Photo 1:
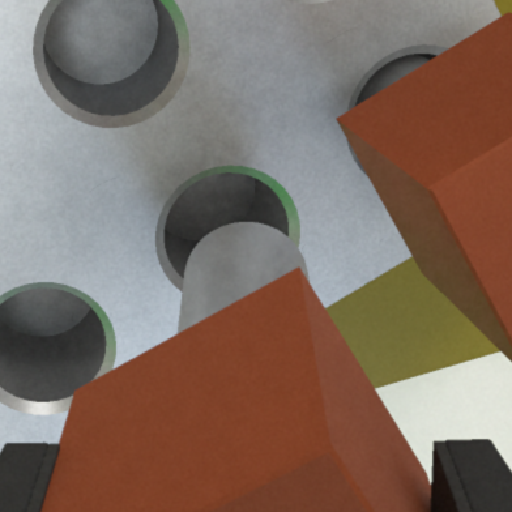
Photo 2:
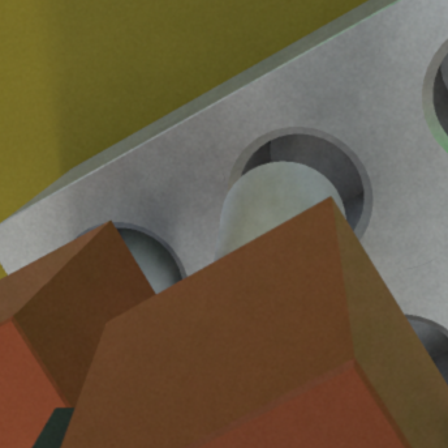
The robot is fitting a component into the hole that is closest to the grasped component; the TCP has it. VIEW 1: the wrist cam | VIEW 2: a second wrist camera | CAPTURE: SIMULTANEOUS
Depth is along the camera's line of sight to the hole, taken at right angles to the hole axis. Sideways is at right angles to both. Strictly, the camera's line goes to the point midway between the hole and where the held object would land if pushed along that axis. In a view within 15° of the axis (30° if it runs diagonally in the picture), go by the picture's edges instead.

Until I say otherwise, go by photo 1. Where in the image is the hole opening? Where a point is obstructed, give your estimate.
(228, 237)
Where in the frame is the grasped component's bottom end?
(245, 277)
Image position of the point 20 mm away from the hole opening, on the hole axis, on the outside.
(246, 269)
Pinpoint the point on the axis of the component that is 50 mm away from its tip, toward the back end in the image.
(249, 394)
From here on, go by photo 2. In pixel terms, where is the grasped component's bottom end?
(282, 218)
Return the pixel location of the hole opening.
(298, 198)
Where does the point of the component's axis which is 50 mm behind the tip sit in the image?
(283, 328)
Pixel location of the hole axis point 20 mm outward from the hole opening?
(281, 229)
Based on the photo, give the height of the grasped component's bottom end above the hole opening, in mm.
18.8 mm
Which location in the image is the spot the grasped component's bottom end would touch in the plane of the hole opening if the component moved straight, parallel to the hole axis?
(298, 189)
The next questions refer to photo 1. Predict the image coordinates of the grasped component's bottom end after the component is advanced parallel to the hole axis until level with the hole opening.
(228, 246)
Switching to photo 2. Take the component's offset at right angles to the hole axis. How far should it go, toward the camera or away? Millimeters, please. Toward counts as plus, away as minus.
-1.7 mm
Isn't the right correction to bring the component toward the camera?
No
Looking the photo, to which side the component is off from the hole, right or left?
Left
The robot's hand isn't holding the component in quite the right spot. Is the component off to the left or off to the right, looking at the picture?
It's off to the left.
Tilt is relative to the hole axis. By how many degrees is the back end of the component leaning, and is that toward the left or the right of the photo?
9°, toward the right.
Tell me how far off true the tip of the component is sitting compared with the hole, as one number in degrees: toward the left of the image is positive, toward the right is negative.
9°
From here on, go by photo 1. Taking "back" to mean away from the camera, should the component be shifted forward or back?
forward
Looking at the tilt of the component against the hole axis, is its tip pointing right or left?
right
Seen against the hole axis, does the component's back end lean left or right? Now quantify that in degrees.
left, 9°
